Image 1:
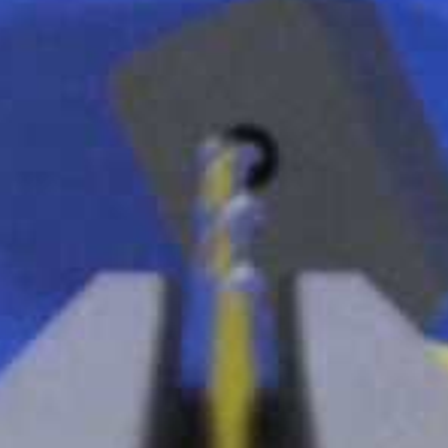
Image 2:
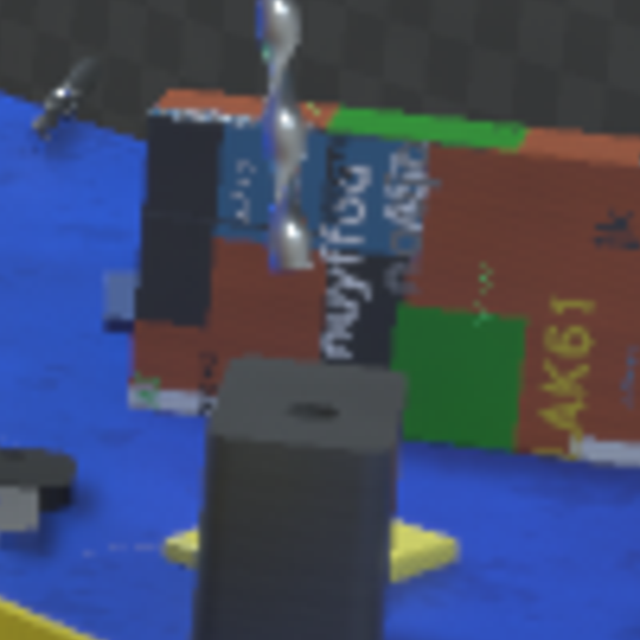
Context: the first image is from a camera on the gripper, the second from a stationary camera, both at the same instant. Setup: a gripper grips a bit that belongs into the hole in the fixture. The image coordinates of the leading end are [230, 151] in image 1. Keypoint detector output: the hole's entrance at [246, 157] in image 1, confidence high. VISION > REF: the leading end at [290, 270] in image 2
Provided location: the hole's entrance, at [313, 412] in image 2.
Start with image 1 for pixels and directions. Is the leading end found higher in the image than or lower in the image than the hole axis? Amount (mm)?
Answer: 1.1 mm higher
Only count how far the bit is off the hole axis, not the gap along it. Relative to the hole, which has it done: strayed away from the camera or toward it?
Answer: toward
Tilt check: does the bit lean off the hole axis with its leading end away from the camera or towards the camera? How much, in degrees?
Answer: 10 degrees away
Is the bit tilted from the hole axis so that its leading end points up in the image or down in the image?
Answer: Up
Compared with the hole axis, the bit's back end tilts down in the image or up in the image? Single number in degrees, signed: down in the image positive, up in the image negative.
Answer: +18
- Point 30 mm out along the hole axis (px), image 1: [153, 195]
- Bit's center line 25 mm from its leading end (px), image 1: [230, 256]
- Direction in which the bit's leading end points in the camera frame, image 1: [0.00, -0.46, 0.89]
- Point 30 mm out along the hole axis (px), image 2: [332, 187]
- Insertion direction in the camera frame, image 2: [-0.07, 0.96, 0.29]
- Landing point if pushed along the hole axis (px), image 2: [278, 410]
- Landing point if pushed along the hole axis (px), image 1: [280, 132]
